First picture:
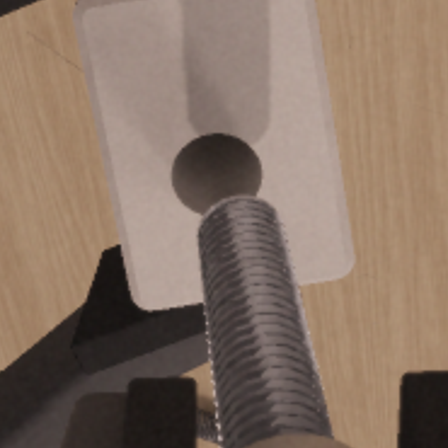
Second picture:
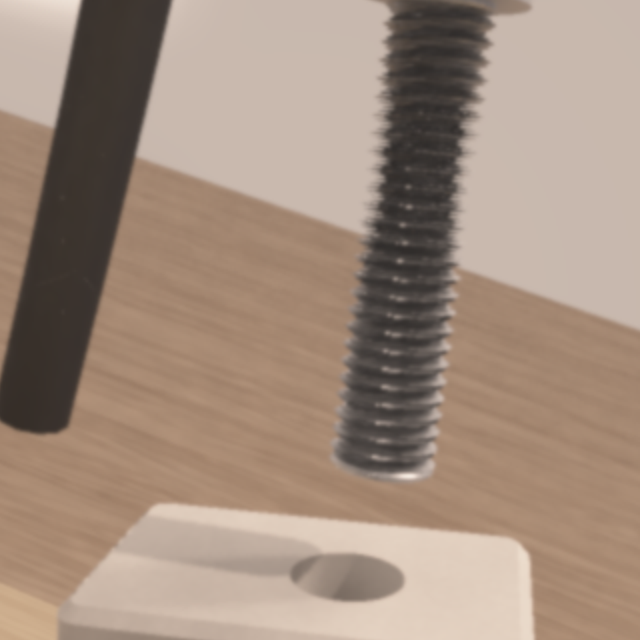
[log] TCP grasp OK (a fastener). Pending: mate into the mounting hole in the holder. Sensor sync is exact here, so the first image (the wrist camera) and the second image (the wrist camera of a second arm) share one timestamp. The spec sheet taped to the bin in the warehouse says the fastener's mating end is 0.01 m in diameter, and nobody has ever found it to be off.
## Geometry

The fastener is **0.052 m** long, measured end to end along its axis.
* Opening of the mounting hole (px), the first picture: [216, 175]
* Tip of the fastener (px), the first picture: [240, 231]
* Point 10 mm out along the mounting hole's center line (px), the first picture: [217, 214]
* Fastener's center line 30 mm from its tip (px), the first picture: [271, 409]
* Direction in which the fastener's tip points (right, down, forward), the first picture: [-0.14, -0.34, 0.93]
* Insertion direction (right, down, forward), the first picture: [-0.08, -0.27, 0.96]
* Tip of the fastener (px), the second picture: [380, 467]
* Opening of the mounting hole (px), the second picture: [347, 576]
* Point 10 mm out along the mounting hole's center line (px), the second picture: [351, 473]
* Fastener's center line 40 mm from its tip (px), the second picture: [438, 30]
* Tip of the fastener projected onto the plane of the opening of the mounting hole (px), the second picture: [376, 569]
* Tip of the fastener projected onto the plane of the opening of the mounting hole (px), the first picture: [238, 191]
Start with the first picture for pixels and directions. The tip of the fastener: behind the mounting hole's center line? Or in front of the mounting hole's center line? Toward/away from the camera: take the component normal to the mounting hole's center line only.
Behind
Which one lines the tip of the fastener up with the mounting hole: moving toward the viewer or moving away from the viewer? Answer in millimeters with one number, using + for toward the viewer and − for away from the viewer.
2
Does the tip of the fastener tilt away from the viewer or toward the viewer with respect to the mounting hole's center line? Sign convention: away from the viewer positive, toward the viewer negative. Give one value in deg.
-4
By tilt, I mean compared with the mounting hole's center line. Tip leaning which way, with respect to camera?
Toward the camera.
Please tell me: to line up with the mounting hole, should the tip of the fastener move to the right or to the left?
Left
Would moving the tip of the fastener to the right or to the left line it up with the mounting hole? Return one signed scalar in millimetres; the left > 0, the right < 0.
2
